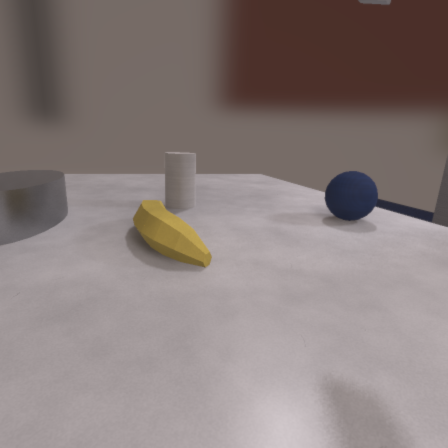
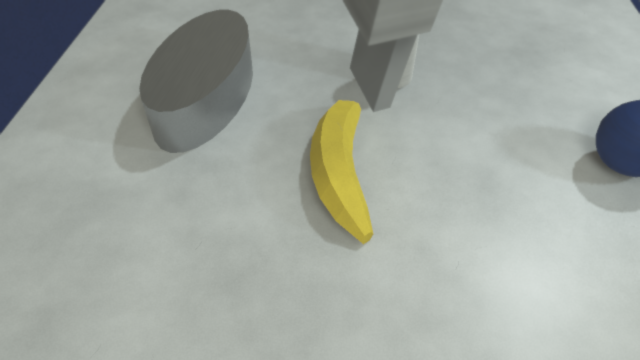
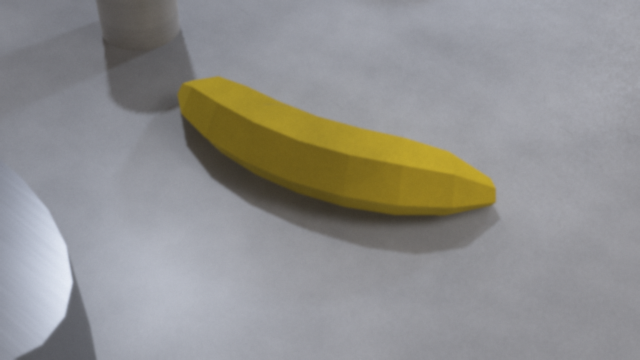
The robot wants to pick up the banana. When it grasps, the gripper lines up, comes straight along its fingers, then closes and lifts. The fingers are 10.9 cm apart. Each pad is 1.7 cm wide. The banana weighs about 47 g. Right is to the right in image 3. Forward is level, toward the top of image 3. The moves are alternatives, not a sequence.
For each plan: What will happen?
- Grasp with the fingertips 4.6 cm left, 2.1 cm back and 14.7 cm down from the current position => It slips out of the fingers as they lift.
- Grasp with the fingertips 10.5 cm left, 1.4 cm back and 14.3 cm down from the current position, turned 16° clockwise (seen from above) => It's held firmly, and lifts cleanly.
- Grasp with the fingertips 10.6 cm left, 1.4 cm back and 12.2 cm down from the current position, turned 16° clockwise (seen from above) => The fingers miss it, and close on air.
